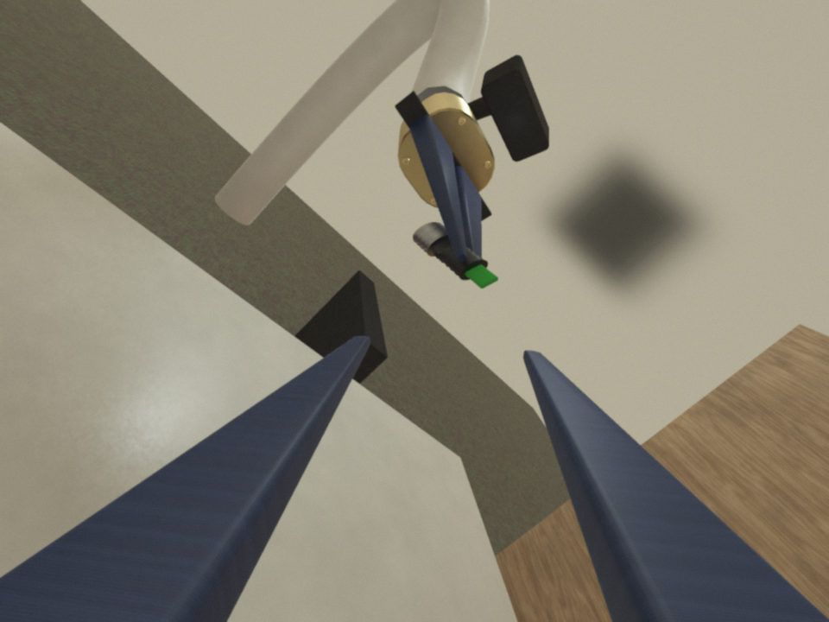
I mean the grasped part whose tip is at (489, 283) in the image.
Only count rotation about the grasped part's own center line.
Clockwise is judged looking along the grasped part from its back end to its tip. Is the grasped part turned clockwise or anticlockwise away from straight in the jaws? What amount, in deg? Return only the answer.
Anticlockwise, 16°
